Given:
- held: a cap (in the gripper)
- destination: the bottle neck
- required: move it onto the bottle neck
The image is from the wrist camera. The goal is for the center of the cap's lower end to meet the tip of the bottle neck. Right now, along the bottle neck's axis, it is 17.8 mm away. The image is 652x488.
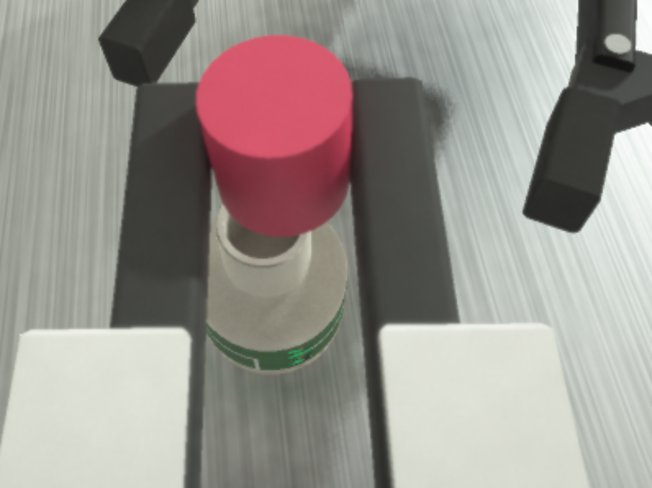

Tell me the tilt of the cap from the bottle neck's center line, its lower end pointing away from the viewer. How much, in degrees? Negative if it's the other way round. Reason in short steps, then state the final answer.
Lower end at (283, 178)
20 mm back along its center line: (275, 112)
If it were straight, that would be at (280, 116)
The difference has a component of 4.5 px away from the viewer
At about 5.21 px/mm, that's 4.5 / 5.21 = 0.9 mm
Its top leans asin(0.9 / 20) = 3° that way, so its lower end points toward the viewer
Answer: -3

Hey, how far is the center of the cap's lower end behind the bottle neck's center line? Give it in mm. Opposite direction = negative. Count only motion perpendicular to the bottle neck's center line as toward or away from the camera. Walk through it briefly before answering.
Lower end at (283, 178), bottle neck at (263, 221)
Gap along the axis ≈ 17.8 mm
Pushed straight on, it lands at (285, 221)
Its miss has a component of 1.3 px toward the viewer
Scale that way ≈ 4.51 px/mm
Offset = 1.3 / 4.51 = 0.3 mm
Answer: -0.3
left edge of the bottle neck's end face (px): (215, 225)
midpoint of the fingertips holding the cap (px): (278, 97)
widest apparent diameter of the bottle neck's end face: 96 px
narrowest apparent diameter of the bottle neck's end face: 87 px
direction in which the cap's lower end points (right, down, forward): [0.09, 0.59, 0.80]
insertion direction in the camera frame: [0.05, 0.56, 0.83]
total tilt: 3°
